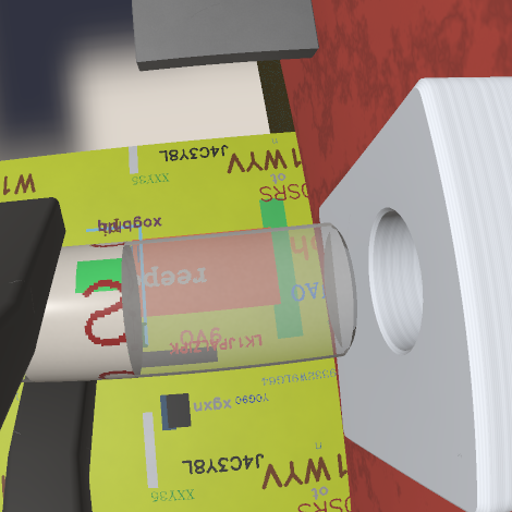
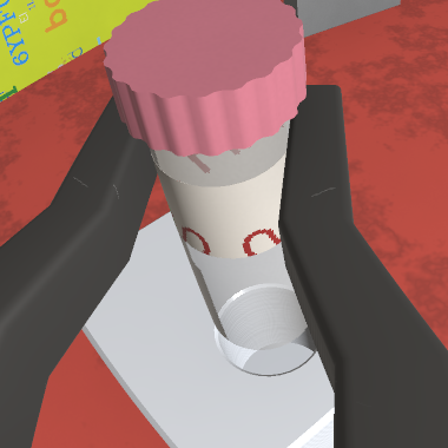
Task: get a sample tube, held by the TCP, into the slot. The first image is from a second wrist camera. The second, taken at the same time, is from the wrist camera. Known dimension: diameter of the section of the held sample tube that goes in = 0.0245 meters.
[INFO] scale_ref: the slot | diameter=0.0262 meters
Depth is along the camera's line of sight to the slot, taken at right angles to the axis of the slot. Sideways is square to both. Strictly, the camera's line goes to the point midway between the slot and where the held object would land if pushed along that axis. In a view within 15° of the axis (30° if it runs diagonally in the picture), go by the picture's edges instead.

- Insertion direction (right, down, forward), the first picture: [1.00, -0.09, -0.01]
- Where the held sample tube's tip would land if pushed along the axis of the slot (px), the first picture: [392, 282]
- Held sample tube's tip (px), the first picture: [339, 289]
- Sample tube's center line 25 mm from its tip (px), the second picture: [246, 245]
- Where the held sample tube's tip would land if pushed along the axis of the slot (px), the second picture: [268, 328]
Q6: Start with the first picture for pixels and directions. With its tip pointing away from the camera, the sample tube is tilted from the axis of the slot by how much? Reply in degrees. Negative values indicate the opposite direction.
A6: 0
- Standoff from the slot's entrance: 11 mm
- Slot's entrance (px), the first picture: [392, 281]
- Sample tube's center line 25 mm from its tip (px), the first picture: [202, 303]
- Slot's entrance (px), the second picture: [268, 327]
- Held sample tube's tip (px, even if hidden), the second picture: [262, 307]
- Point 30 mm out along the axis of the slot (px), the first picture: [233, 300]
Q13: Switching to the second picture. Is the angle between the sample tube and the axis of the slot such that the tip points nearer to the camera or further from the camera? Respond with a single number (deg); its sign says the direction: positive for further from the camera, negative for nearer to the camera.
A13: 0
